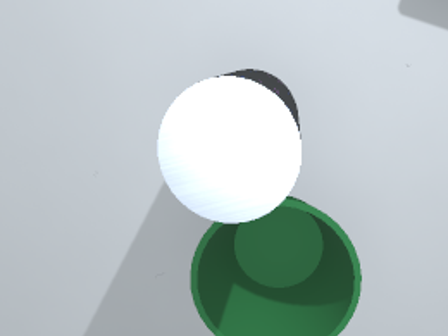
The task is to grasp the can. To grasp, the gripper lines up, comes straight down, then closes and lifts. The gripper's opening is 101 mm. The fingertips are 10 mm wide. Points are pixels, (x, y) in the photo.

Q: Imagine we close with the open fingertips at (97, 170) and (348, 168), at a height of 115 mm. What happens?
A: It's held firmly, and lifts cleanly.
